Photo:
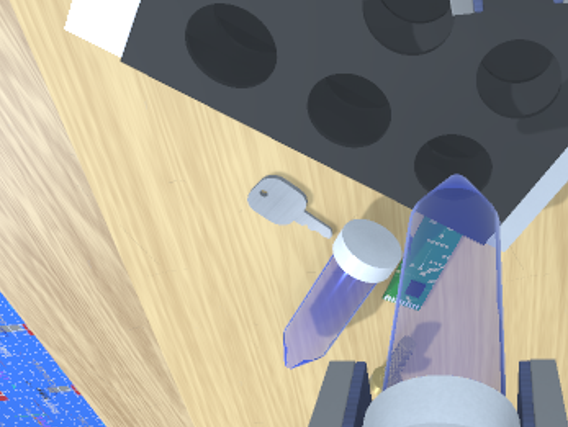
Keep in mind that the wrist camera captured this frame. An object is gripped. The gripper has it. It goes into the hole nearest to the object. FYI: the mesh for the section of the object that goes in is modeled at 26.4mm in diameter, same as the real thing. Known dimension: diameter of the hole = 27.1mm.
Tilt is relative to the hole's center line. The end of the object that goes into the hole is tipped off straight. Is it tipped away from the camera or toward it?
away
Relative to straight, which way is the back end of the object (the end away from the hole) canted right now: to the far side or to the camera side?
Camera side
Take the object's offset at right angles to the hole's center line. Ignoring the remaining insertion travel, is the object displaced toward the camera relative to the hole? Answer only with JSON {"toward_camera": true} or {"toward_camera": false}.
{"toward_camera": true}
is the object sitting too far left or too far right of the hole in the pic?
too far right
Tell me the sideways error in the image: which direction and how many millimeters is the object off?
Right, 2 mm
